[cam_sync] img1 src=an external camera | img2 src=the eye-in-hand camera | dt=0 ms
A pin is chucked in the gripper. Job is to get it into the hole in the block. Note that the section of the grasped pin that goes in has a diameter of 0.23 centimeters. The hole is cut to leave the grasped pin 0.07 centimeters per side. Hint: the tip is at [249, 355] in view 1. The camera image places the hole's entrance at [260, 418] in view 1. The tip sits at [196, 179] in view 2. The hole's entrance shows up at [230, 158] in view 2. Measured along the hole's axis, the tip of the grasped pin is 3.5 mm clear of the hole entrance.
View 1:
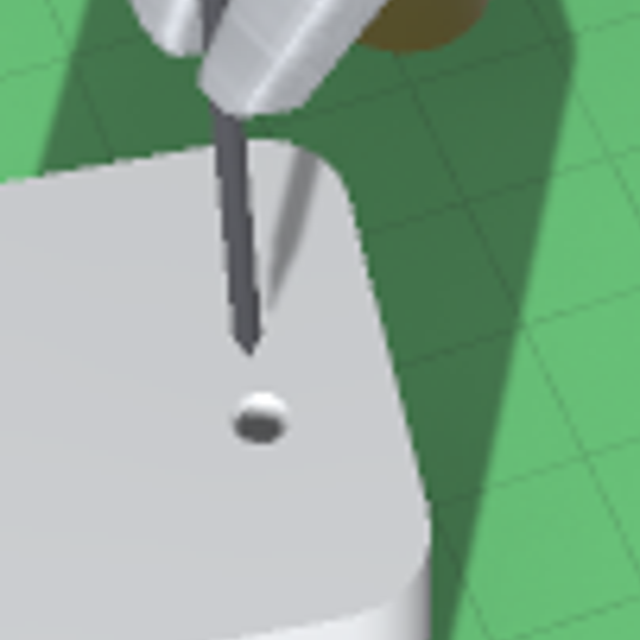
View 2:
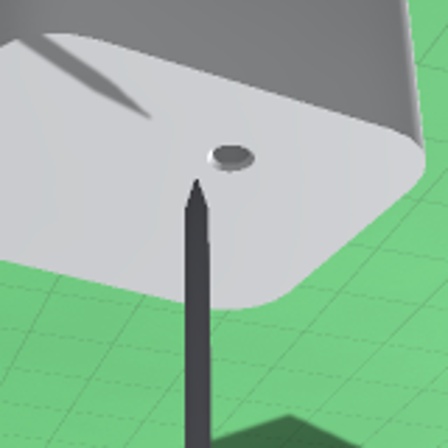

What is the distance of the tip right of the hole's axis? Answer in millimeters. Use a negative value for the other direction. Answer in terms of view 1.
-0.4

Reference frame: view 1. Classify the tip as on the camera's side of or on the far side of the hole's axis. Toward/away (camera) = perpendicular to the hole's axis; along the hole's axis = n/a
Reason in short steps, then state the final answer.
View 1: tip at [249, 355], hole at [260, 418]
View 2: tip at [196, 179], hole at [230, 158]
Let g be the gap along the axis, d the offset away from view 1's camera, and s the offset to the right in view 1
s ≈ -0.4 mm
In view 1 it looks 5.0 mm out along the axis: 0.51 g + 0.86 d = 5.0
In view 2 it looks 1.9 mm out along the axis: 0.83 g - 0.32 d - 0.45 s = 1.9
Solving: g = 3.5 mm, d = 3.7 mm
So: far side
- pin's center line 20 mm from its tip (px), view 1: [236, 210]
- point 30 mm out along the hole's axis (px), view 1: [241, 200]
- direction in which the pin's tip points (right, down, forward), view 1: [-0.01, 0.49, 0.87]
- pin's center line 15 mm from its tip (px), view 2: [197, 322]
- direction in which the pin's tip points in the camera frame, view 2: [0.00, -0.83, 0.56]
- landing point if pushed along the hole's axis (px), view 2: [196, 148]
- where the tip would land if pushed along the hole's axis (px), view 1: [251, 378]
